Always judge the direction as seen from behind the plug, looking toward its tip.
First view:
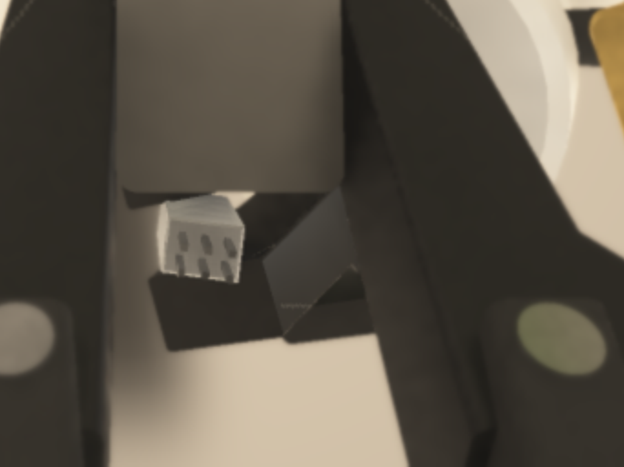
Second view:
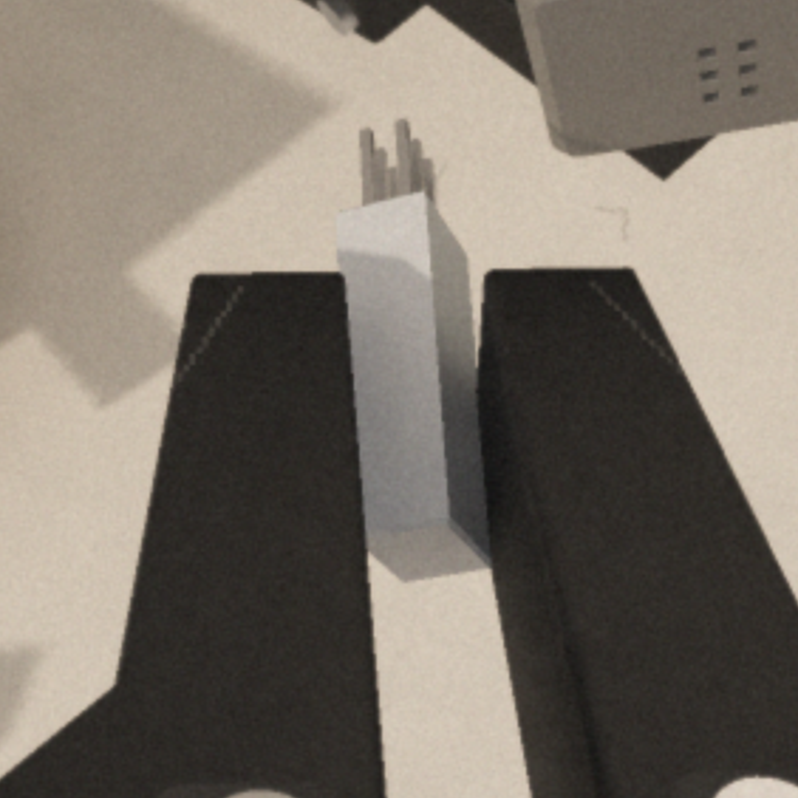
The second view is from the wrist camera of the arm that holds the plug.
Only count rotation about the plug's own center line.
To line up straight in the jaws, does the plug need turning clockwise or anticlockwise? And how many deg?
23.6° clockwise
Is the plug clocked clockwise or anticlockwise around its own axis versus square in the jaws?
Anticlockwise
